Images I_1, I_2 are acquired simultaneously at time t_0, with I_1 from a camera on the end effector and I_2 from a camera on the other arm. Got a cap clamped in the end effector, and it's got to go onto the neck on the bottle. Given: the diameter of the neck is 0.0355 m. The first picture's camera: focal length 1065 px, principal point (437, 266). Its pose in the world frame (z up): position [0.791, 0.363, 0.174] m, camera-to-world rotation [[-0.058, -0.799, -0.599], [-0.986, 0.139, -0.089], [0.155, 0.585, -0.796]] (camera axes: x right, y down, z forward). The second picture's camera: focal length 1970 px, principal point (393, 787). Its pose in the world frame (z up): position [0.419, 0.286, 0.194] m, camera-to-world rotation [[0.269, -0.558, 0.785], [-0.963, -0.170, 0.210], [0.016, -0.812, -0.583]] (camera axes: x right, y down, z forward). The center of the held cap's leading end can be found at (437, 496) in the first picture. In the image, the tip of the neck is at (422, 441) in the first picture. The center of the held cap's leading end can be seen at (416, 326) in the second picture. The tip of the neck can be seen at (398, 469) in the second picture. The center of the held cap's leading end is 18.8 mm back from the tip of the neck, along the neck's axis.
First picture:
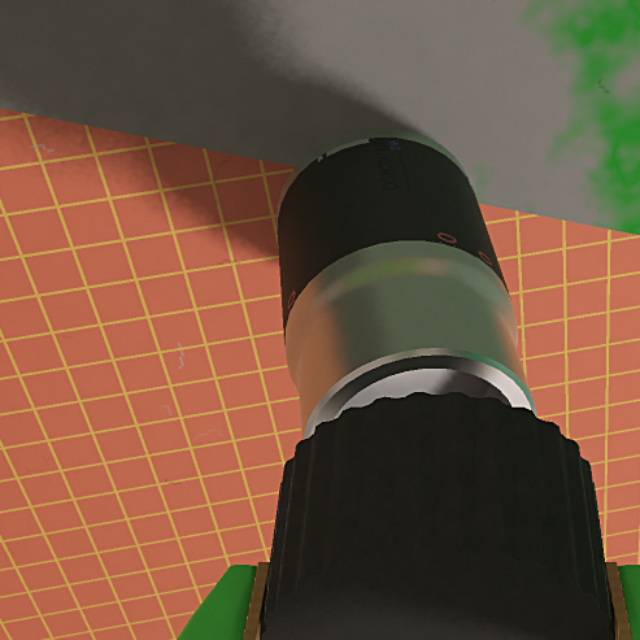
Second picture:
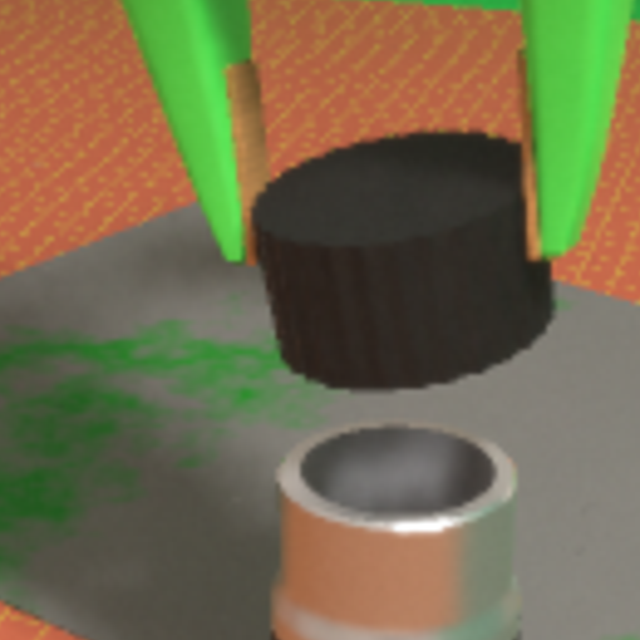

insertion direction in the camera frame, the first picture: [-0.15, -0.59, 0.80]
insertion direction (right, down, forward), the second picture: [-0.02, 0.81, 0.58]
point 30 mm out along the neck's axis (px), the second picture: (402, 274)
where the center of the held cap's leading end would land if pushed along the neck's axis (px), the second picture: (413, 443)
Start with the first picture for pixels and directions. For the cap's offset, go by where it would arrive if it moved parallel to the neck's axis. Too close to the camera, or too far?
Too close.
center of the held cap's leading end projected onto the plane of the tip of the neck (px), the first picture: (417, 398)
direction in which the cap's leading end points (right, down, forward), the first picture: [0.00, -0.66, 0.75]
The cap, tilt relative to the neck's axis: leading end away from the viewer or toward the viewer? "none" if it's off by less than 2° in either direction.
toward
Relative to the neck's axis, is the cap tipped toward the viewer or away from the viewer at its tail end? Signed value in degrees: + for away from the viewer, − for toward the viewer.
4
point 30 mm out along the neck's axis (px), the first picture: (456, 610)
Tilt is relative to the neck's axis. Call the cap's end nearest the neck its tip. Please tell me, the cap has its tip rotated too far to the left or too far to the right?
Too far to the right.
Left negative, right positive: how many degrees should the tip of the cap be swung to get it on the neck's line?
-9°
